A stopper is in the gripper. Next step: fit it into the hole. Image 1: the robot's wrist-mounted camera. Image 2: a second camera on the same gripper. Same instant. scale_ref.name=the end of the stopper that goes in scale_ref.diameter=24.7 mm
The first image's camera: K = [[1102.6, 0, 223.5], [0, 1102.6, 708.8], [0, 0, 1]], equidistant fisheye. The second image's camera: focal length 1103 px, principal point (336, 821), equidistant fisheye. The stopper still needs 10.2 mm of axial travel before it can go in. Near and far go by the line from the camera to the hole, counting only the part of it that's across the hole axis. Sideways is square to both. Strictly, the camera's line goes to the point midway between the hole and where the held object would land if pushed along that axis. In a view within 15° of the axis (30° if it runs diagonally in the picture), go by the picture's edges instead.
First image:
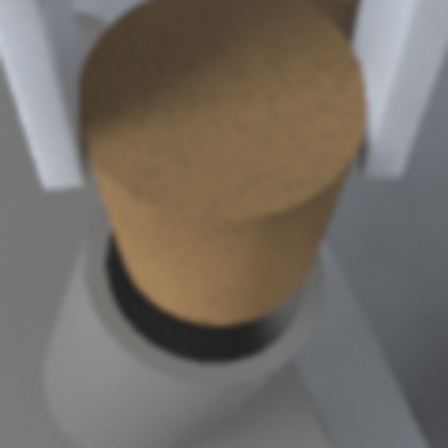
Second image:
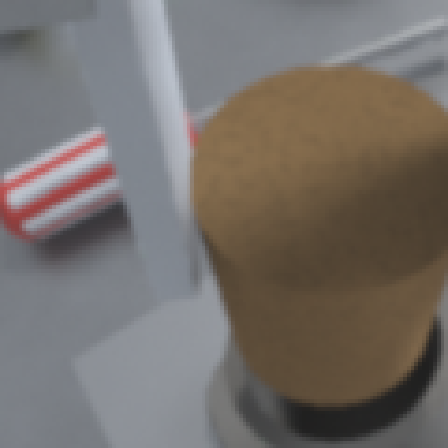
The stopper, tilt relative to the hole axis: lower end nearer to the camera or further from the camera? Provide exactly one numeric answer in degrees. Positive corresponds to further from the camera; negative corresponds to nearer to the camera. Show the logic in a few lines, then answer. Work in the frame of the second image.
Lower end at (330, 316)
30 mm back along its center line: (332, 183)
If it were straight, that would be at (254, 187)
The difference has a component of 27.7 px nearer to the camera
At about 8.44 px/mm, that's 27.7 / 8.44 = 3.3 mm
Its tail end leans asin(3.3 / 30) = 6° that way, so its lower end points further from the camera
So: 6
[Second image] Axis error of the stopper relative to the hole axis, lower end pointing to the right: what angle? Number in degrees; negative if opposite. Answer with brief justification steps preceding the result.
Lower end at (330, 316)
30 mm back along its center line: (332, 183)
If it were straight, that would be at (254, 187)
The difference has a component of 68.9 px to the right
At about 10.75 px/mm, that's 68.9 / 10.75 = 6.4 mm
Its tail end leans asin(6.4 / 30) = 12° that way, so its lower end points to the left
So: -12
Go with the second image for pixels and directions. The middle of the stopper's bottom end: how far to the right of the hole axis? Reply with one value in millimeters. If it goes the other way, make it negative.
0.7
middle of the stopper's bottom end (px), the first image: (219, 233)
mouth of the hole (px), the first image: (207, 268)
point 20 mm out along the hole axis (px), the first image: (251, 203)
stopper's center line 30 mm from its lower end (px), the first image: (222, 104)
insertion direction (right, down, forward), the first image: [-0.25, -0.02, 0.97]
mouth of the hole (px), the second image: (341, 348)
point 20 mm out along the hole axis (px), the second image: (300, 278)
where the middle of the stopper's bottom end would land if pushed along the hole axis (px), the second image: (349, 350)
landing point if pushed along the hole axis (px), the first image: (199, 264)
